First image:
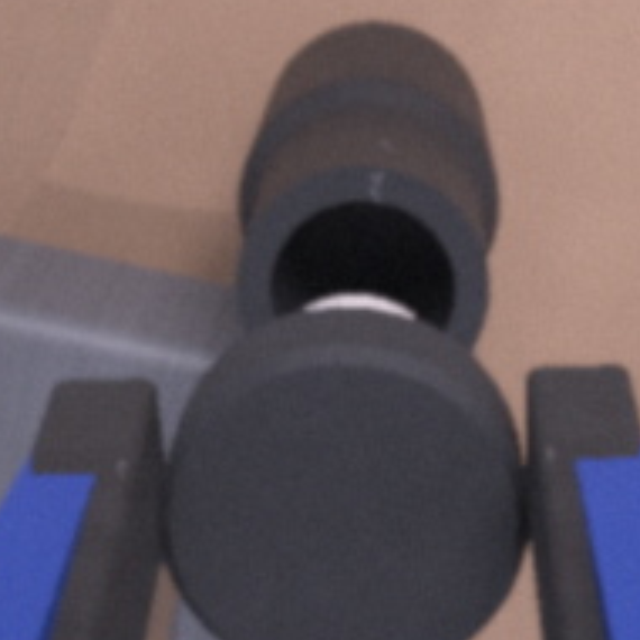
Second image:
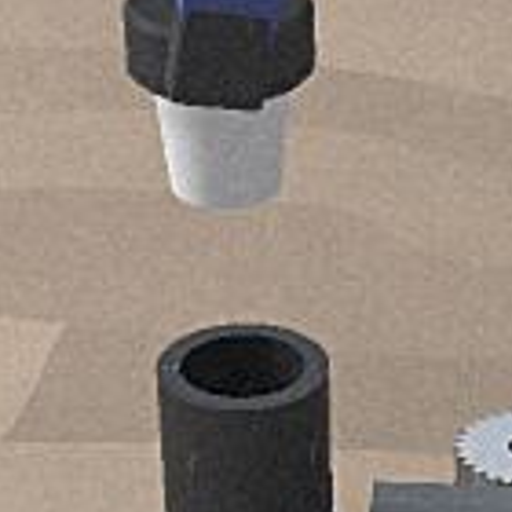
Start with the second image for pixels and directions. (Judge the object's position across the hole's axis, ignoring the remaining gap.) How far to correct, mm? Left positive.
-1 mm
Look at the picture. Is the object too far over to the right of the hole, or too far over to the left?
left
